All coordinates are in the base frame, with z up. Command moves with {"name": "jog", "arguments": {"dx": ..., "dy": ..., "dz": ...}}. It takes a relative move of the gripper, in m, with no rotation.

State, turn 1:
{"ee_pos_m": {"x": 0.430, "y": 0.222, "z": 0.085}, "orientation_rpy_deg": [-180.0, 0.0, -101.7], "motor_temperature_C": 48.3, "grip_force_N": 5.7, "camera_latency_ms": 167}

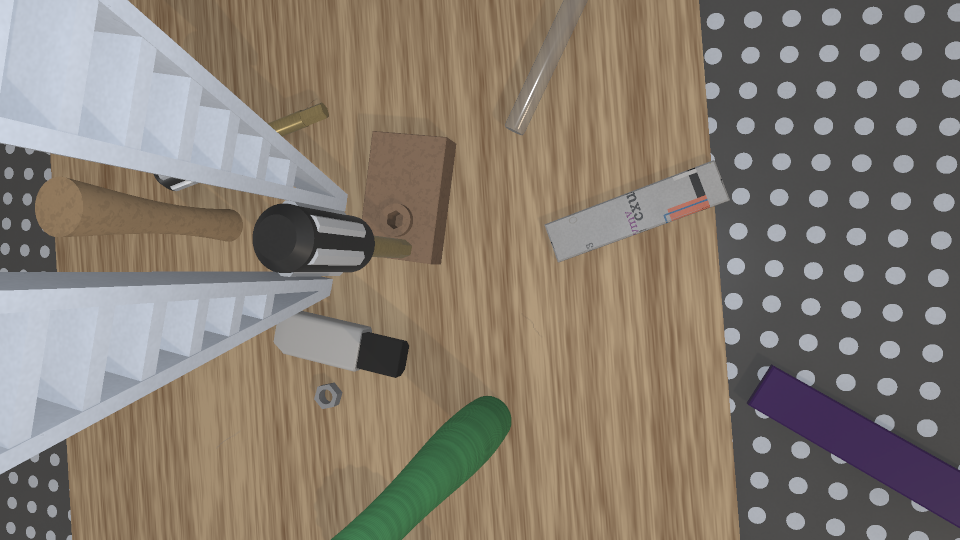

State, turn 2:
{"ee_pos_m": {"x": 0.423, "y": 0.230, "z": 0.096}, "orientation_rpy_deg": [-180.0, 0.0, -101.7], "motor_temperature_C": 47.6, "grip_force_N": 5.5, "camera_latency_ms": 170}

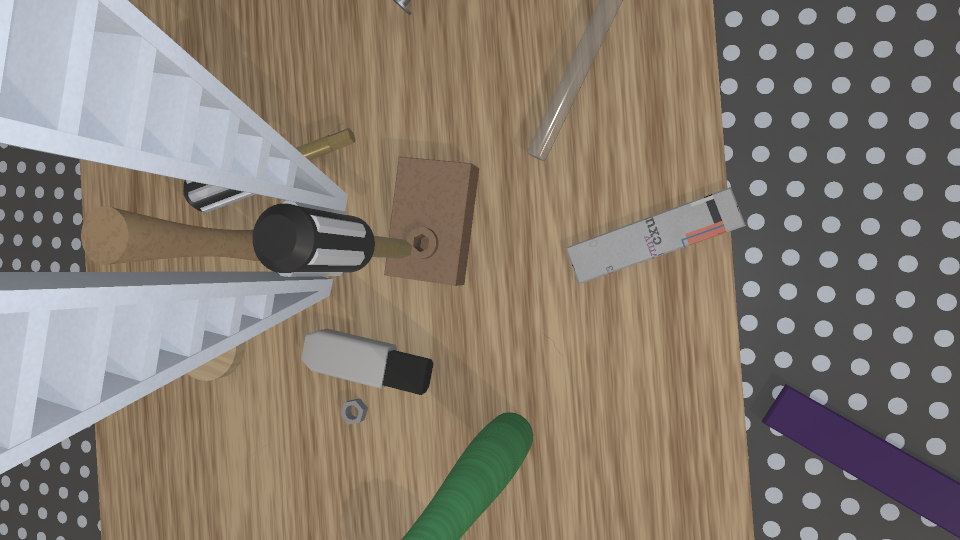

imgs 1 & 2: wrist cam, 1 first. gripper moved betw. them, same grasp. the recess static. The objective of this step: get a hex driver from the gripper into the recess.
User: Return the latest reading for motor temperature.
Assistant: 47.6 C
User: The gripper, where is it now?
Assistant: {"x": 0.423, "y": 0.230, "z": 0.096}
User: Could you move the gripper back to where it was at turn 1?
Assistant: {"name": "jog", "arguments": {"dx": 0.007, "dy": -0.008, "dz": -0.011}}
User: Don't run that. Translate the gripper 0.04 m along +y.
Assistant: {"name": "jog", "arguments": {"dx": 0.000, "dy": 0.040, "dz": 0.000}}
